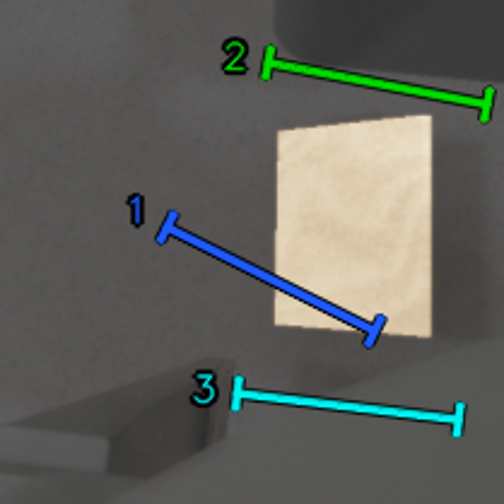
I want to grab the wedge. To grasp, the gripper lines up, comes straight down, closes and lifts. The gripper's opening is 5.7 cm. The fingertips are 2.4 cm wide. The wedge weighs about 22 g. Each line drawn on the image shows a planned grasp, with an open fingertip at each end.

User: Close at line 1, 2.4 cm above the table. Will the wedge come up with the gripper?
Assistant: No.
